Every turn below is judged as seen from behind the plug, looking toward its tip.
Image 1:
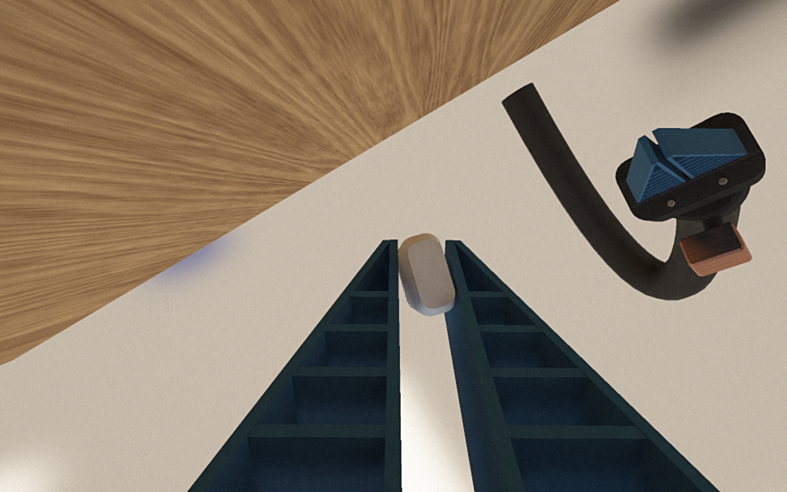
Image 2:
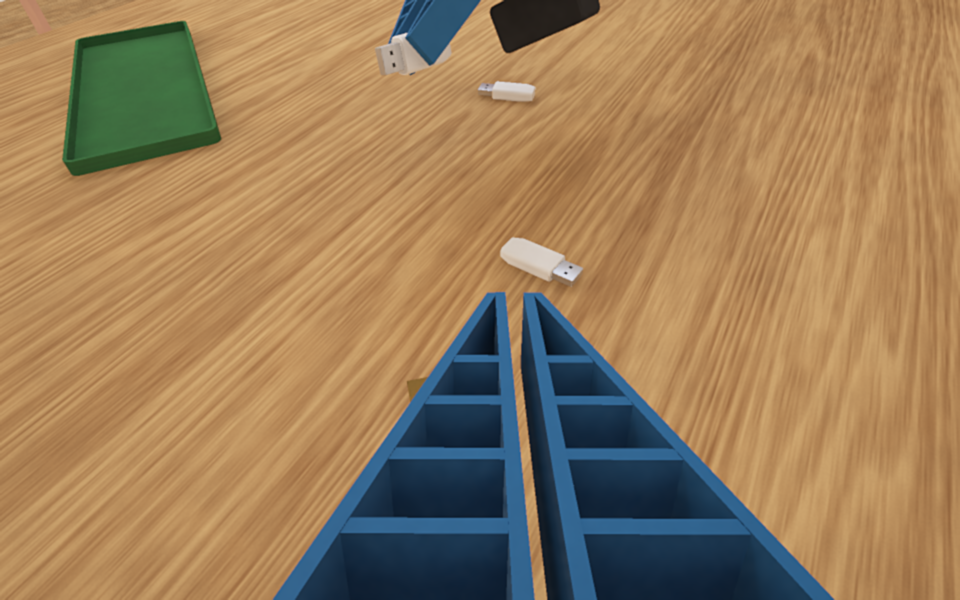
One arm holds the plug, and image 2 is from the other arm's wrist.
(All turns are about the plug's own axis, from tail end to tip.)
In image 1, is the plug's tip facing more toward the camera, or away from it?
Away

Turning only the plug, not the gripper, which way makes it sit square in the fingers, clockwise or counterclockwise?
Clockwise
